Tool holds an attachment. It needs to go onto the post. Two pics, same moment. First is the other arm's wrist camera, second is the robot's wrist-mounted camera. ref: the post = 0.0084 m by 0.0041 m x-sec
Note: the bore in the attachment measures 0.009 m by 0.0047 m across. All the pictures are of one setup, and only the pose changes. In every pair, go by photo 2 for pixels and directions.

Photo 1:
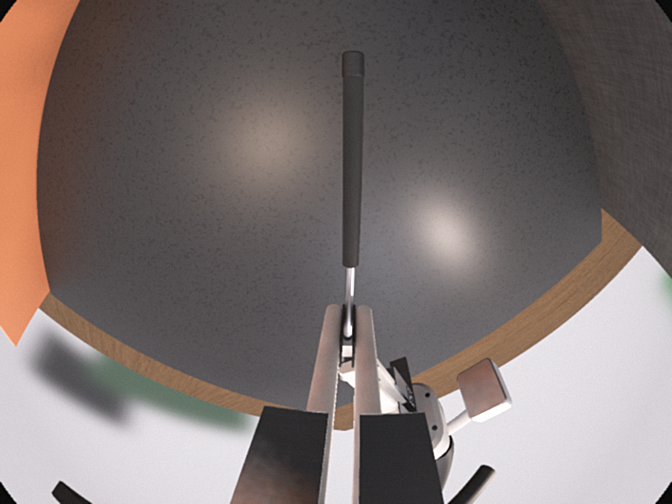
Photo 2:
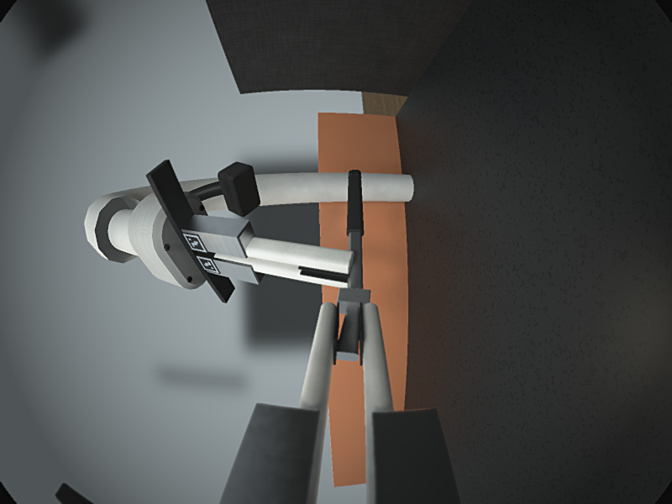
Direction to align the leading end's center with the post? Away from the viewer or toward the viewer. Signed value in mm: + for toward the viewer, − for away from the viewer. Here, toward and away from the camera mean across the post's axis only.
0.1

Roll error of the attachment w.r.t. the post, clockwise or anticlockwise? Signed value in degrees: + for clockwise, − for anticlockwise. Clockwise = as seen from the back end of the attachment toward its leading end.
0.4

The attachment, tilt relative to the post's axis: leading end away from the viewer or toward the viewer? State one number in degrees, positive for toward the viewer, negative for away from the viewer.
-2.0
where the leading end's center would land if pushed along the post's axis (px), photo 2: [355, 289]

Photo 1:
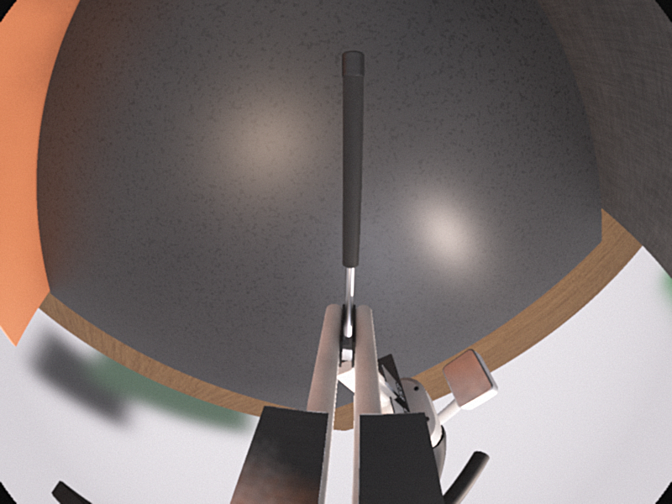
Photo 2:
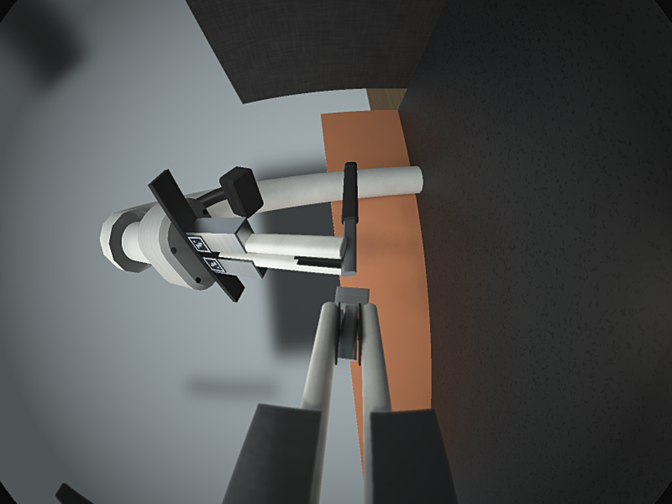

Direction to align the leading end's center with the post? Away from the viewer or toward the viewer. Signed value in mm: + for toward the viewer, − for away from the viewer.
1.0

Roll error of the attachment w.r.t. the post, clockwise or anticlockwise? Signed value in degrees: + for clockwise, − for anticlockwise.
5.3

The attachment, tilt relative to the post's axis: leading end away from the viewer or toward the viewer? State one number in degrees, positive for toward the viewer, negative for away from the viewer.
15.4
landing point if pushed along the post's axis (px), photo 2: [353, 275]

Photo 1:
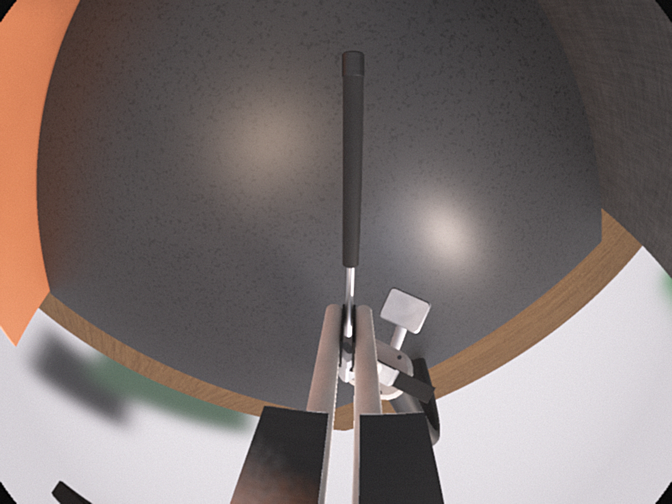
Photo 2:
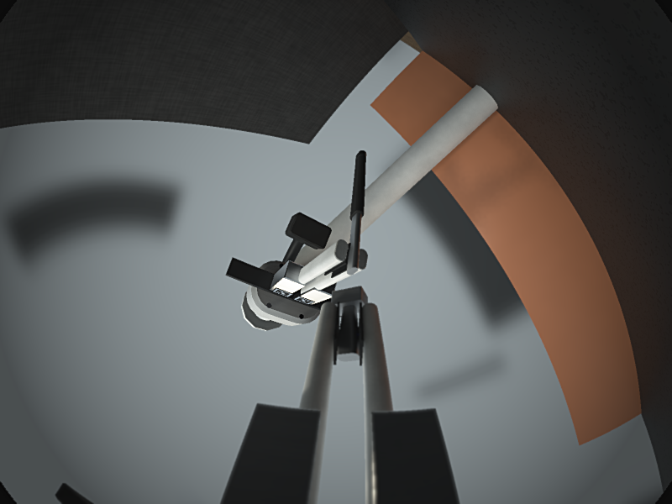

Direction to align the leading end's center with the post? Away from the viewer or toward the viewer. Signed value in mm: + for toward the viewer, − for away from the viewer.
-0.1

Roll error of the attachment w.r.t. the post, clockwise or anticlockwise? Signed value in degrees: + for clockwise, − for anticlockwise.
37.0

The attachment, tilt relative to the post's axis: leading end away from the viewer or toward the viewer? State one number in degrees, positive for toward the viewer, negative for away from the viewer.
-5.5
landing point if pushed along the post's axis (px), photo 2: [352, 271]

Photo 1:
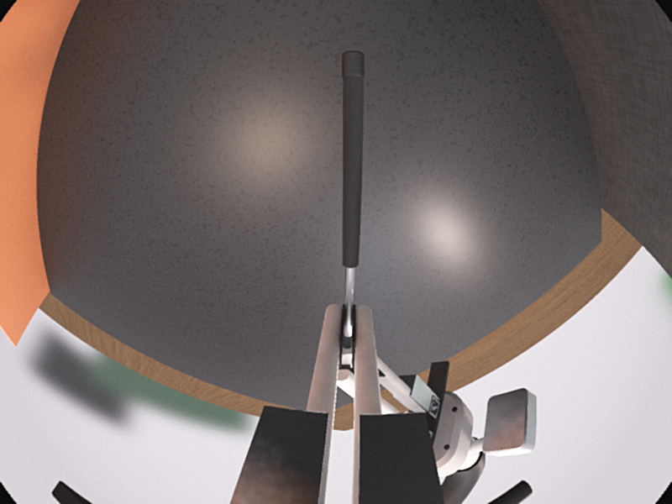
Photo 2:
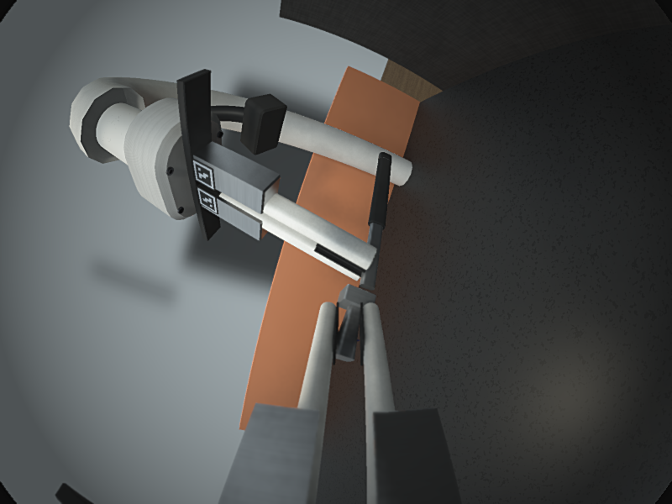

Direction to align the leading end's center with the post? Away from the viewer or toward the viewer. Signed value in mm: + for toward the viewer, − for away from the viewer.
-1.0

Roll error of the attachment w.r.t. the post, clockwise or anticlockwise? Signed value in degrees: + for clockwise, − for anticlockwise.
4.0

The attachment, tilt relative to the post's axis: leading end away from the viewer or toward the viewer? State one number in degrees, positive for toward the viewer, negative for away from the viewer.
-0.8
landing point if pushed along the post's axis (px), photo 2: [359, 284]

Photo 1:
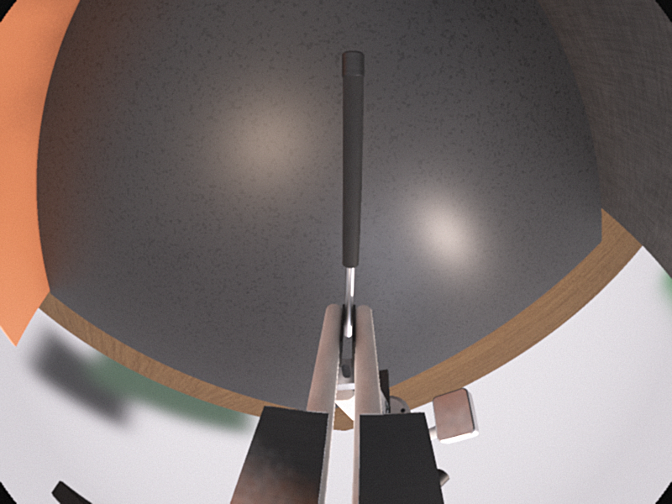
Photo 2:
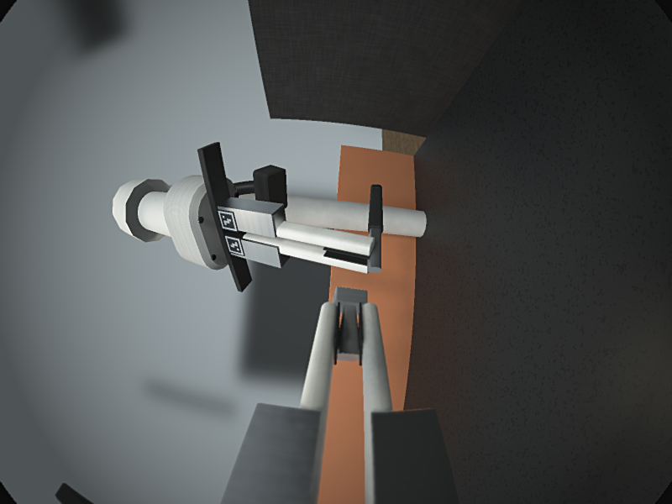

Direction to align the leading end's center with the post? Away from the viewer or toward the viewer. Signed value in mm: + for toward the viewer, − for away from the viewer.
0.3

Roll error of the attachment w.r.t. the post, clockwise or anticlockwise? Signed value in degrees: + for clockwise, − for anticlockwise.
11.4

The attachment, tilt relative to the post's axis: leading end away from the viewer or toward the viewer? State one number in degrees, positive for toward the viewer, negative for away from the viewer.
9.5
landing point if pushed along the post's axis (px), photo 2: [353, 268]
